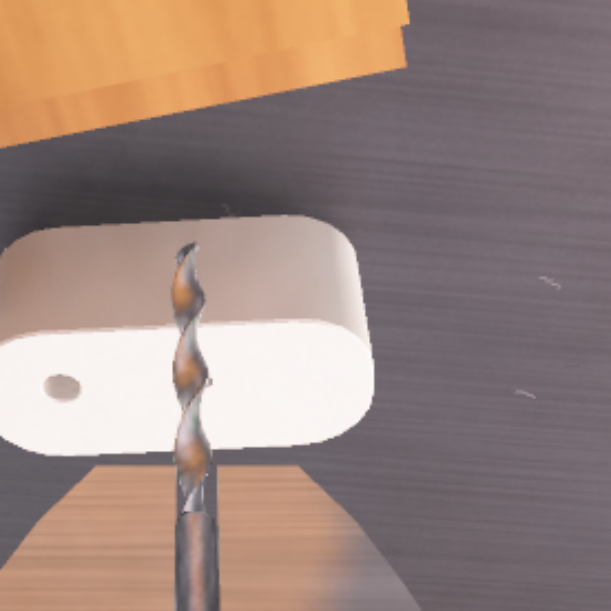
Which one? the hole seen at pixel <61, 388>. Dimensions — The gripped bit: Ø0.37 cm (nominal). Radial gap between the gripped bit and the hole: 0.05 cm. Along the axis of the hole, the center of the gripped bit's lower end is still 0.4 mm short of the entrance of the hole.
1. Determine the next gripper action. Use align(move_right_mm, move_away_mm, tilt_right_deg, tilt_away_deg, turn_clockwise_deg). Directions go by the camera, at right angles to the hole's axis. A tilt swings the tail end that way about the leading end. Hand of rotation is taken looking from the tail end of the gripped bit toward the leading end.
align(-13.3, 24.1, -2, -8, 0)
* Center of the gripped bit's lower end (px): (186, 251)
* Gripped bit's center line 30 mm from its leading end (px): (194, 503)
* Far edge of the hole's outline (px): (60, 401)
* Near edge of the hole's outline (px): (61, 375)
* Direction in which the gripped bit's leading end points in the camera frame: [-0.03, -0.75, 0.66]
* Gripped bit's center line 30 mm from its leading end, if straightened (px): (184, 475)
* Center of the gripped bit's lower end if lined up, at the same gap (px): (60, 390)
